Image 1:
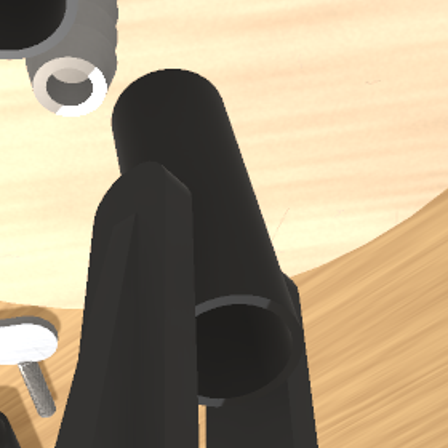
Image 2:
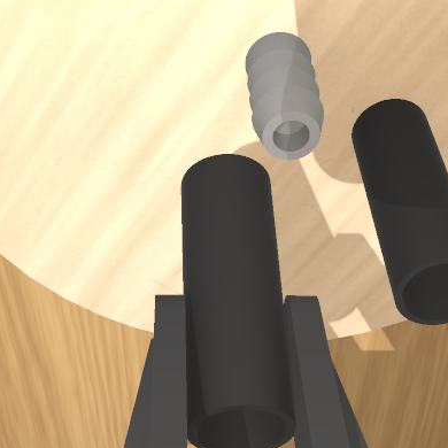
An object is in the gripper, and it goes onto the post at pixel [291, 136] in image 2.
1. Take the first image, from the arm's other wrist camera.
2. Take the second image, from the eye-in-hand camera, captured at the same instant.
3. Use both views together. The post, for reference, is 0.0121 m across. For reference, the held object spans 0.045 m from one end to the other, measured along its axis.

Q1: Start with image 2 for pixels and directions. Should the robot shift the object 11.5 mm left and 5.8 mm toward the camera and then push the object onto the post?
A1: No. That move goes the wrong way. Swing the object's tail end 9° toward the camera, pivoting on its leading end. Move the object 11.5 mm right and 5.8 mm toward the camera. Then slide it straight on.

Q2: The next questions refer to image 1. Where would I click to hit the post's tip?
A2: (69, 87)

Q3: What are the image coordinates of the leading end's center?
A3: (168, 118)

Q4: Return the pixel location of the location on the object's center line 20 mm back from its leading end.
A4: (192, 207)

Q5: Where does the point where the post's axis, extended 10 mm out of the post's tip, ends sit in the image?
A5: (66, 136)

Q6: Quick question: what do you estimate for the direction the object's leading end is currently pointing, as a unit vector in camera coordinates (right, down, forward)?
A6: [-0.15, -0.59, 0.80]

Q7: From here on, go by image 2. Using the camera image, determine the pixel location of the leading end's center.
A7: (225, 184)

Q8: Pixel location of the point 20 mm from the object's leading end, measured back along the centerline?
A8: (231, 281)

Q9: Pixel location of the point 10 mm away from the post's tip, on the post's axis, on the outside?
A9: (297, 173)

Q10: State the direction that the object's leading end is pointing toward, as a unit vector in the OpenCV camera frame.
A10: [-0.04, -0.80, 0.60]

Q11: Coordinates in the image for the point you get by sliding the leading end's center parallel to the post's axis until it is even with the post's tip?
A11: (224, 174)

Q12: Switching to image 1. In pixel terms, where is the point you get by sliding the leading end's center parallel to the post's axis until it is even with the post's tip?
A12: (167, 104)

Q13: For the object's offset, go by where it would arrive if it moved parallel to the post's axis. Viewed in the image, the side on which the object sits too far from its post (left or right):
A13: Right
